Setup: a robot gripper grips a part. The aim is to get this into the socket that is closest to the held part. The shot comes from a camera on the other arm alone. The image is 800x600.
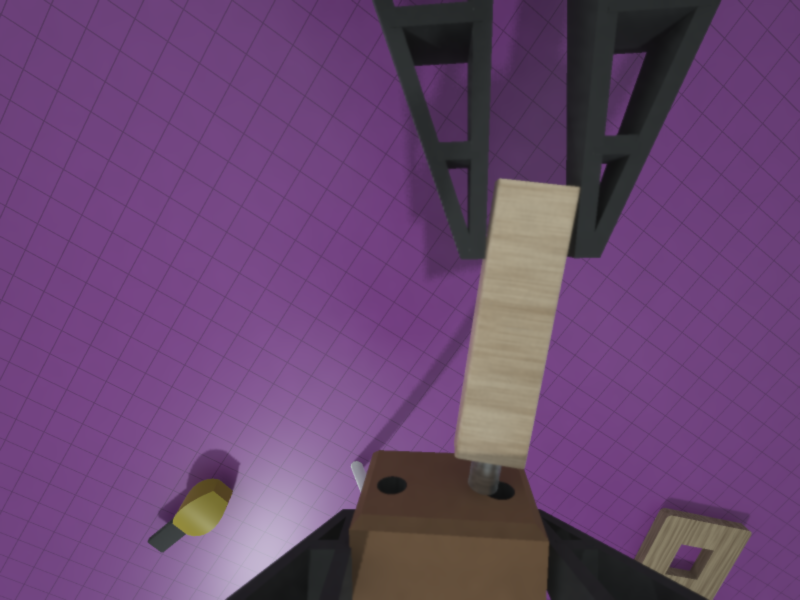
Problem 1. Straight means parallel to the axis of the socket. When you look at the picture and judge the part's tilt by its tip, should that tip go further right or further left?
The tip should go further right.
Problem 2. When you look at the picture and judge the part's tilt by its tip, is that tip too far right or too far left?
The tip is too far left.
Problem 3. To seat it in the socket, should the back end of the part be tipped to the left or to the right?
left
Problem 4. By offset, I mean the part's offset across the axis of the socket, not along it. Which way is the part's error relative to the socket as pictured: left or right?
Left
